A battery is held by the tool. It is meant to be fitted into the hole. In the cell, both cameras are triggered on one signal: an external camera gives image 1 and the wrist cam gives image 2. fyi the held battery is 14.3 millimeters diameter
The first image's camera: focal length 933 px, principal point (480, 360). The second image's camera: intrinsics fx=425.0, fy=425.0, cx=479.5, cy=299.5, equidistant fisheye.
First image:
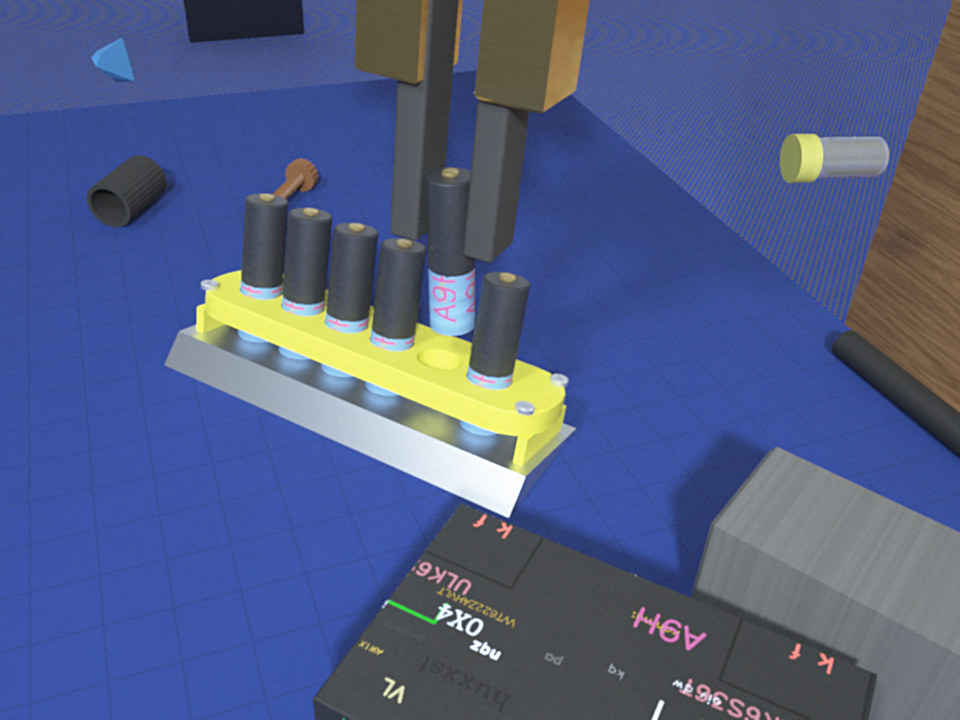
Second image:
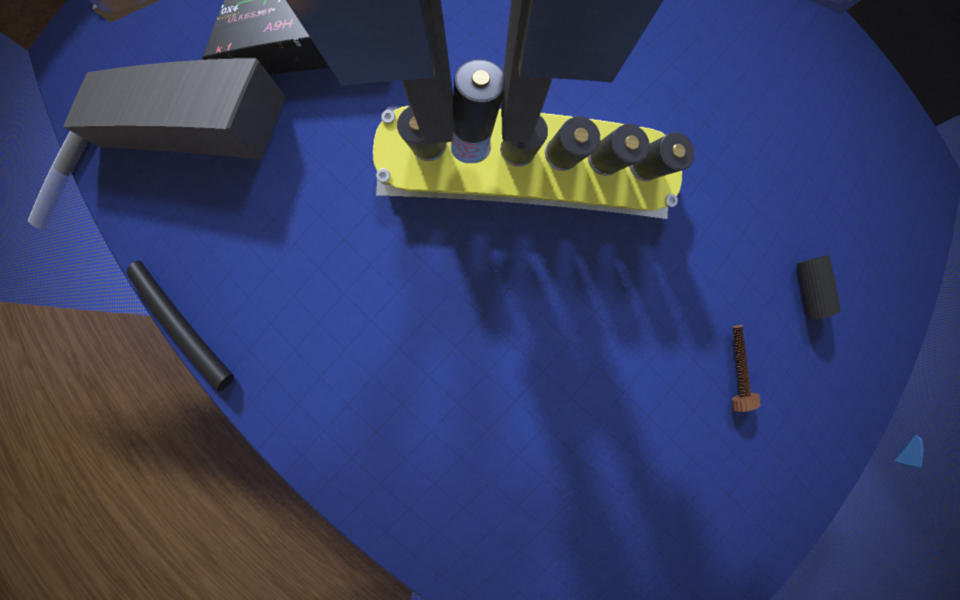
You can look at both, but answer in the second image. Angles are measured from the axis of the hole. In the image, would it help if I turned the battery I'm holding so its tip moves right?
Yes
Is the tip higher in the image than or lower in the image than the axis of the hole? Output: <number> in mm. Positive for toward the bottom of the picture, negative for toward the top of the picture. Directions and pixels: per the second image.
3
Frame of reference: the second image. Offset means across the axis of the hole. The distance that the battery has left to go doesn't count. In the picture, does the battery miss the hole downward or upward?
It misses downward in the picture.
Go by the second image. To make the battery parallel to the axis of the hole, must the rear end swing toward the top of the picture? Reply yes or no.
No
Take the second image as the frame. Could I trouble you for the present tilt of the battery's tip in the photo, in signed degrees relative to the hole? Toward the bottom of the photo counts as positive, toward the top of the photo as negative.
+10°
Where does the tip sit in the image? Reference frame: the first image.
(452, 324)
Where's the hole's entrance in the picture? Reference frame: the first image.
(439, 359)
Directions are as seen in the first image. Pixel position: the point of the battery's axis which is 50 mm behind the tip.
(450, 175)
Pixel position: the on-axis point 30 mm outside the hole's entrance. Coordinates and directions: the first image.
(452, 271)
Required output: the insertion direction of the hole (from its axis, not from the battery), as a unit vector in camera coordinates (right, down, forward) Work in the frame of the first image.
[-0.16, 0.89, 0.42]
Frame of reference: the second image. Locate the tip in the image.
(469, 146)
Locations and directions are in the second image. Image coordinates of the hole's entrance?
(473, 146)
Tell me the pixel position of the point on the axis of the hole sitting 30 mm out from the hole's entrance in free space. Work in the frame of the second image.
(472, 128)
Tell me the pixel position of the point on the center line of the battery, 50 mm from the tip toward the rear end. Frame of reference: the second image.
(480, 79)
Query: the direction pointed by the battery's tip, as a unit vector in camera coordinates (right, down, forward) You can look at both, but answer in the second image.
[-0.09, 0.03, 1.00]
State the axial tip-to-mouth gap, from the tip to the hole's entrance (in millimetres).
12 mm
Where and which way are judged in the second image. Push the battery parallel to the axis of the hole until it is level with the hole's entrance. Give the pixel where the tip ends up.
(469, 152)
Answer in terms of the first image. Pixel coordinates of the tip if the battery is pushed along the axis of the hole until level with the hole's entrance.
(447, 357)
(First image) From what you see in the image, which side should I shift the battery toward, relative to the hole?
The left
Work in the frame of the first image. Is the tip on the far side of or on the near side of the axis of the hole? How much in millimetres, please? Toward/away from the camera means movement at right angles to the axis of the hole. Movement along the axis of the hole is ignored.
Far side, 2 mm
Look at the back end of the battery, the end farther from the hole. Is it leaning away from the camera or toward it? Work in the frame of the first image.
Toward it
